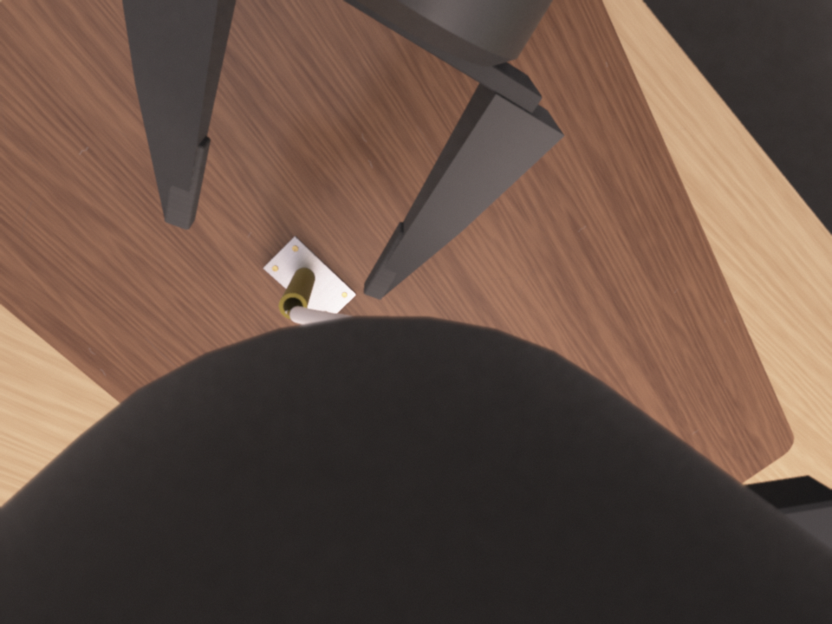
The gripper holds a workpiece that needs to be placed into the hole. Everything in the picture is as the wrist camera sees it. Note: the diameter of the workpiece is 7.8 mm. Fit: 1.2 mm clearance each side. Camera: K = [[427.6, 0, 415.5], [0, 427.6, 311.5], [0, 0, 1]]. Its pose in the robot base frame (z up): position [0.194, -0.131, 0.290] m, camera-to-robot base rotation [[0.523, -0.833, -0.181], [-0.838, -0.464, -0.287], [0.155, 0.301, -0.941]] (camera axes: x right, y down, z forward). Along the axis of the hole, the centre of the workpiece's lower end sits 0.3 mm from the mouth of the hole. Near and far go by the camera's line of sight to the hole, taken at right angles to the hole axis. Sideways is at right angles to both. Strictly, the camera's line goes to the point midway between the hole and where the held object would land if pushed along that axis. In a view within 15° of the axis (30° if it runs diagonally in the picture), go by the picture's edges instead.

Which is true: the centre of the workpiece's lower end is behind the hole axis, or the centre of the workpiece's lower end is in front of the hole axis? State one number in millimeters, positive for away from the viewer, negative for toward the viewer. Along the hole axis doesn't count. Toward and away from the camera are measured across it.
4.0
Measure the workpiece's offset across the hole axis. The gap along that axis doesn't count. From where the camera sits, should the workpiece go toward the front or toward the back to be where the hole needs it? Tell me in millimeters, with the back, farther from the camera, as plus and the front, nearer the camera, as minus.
-4.0 mm
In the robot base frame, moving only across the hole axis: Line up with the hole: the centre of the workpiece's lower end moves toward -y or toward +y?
-y
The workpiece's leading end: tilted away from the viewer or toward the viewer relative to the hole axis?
away
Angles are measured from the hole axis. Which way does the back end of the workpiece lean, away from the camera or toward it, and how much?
Toward the camera, 22 degrees.
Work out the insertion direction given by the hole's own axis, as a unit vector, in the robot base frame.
[0.00, 0.00, -1.00]
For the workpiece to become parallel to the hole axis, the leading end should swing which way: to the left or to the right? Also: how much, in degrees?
right, 19 degrees
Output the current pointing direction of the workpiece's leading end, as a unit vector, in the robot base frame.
[-0.39, 0.28, -0.88]
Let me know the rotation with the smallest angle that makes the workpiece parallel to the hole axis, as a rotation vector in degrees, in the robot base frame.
[-17, -23, 0]
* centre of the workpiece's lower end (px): (286, 311)
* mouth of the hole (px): (293, 306)
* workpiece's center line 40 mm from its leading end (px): (315, 318)
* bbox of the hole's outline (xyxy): [282, 297, 303, 315]
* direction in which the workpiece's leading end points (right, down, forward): [-0.58, -0.07, 0.81]
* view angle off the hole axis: 18 degrees
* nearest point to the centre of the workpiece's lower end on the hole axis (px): (293, 306)
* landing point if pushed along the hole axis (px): (286, 311)
